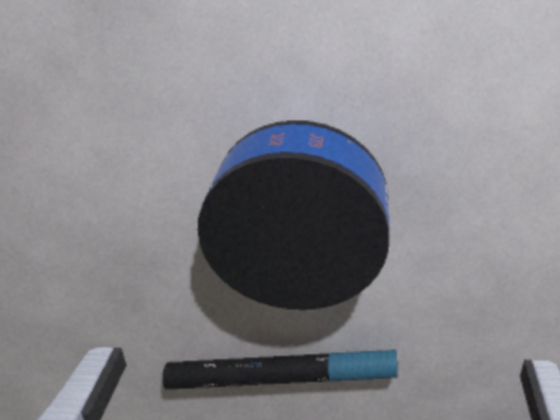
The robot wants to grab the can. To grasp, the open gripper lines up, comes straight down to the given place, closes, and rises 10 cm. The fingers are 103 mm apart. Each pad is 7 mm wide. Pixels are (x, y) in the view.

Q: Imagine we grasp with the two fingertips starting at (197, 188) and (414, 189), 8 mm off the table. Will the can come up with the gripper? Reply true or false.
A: true
